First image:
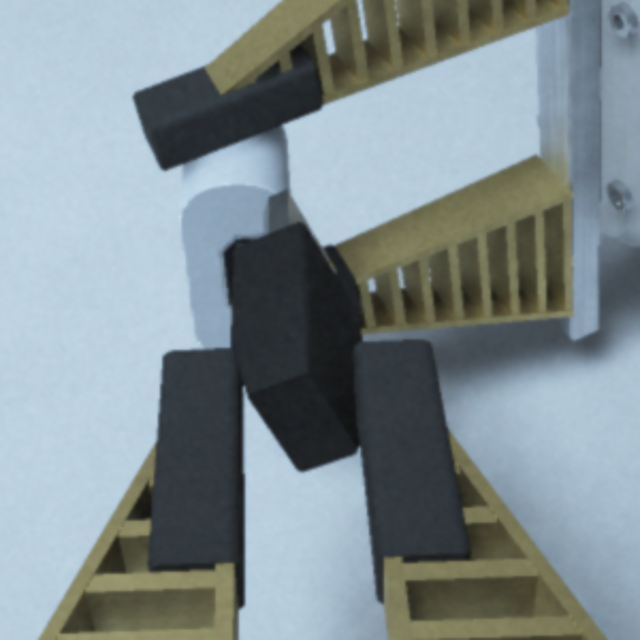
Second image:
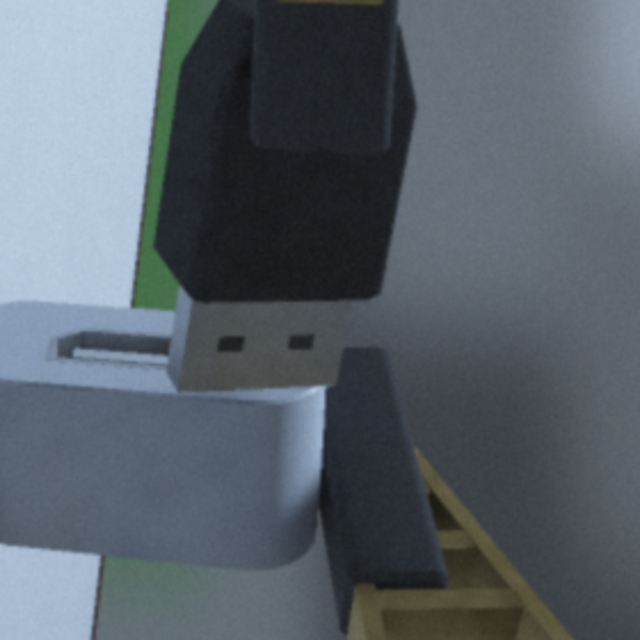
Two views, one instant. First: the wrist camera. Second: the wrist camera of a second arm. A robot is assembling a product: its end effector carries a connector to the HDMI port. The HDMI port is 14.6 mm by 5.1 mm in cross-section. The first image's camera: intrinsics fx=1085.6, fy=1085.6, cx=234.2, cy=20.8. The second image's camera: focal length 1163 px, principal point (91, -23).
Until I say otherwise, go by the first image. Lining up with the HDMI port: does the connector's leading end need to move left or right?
Left
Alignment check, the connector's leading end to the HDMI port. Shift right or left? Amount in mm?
Left, 7 mm
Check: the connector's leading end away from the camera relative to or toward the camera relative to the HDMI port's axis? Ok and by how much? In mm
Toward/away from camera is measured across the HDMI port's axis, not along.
Toward, 10 mm
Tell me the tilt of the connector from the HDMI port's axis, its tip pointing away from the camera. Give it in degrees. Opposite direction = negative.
+7
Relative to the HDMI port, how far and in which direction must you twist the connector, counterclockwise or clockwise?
Twist it 24° clockwise.
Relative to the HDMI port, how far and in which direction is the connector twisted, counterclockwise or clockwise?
It's twisted 24° counterclockwise.
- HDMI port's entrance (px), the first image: (244, 277)
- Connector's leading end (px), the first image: (296, 234)
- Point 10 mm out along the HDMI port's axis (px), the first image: (244, 335)
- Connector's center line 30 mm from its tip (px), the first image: (303, 415)
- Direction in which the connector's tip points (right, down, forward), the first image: [0.03, -0.44, 0.90]
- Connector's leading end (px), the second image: (246, 375)
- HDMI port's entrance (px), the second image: (135, 349)
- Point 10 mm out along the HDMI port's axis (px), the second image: (137, 245)
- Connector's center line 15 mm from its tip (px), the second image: (276, 206)
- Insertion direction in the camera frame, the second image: [-0.01, 0.98, 0.21]
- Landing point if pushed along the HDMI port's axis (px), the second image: (245, 403)
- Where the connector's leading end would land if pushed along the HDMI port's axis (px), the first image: (295, 220)
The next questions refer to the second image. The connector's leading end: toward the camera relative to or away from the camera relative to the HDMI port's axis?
Toward
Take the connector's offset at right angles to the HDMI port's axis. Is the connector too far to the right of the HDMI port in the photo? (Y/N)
Y
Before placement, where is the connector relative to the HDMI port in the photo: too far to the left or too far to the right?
It's too far to the right.
